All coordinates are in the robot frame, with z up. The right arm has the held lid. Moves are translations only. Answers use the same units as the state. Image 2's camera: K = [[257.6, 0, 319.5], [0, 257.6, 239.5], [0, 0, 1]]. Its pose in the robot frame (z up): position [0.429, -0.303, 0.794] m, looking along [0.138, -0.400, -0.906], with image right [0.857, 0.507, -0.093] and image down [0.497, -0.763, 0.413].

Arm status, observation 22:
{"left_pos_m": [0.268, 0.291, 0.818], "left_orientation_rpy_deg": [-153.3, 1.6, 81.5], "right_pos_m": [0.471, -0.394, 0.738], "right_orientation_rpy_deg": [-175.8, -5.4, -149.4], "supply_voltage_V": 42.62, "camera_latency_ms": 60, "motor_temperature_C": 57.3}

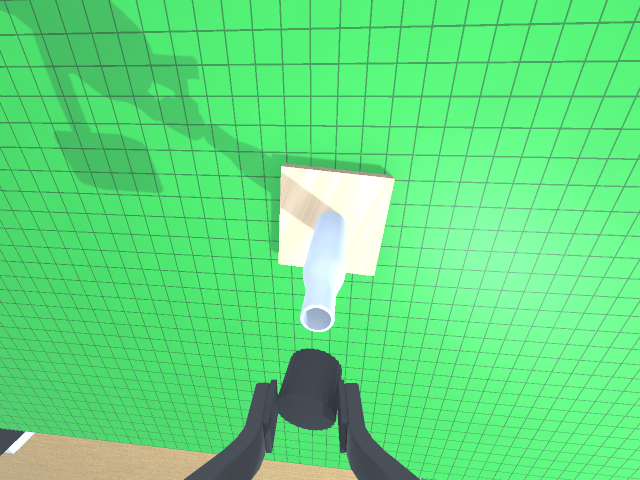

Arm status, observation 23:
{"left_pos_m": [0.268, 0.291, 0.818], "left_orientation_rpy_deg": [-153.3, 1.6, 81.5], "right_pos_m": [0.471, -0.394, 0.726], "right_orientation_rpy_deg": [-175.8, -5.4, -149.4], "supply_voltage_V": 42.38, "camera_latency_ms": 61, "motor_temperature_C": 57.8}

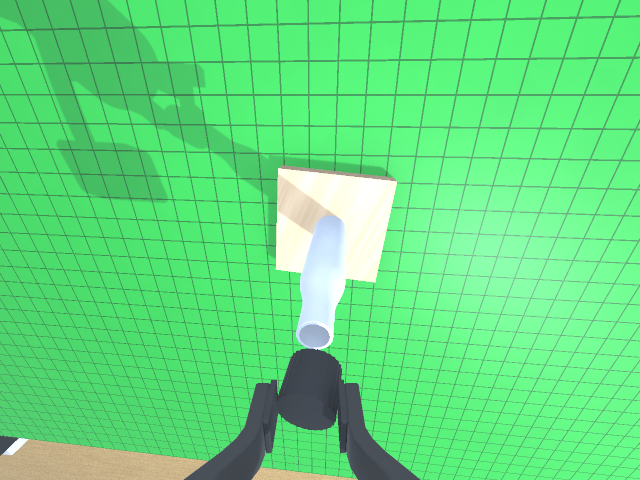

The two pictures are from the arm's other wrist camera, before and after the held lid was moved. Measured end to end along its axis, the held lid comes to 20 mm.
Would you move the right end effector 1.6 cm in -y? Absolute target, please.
[0.471, -0.410, 0.726]

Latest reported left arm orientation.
[-153.3, 1.6, 81.5]

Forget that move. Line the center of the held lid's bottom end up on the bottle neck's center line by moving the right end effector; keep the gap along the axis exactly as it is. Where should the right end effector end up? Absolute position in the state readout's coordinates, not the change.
[0.467, -0.390, 0.726]
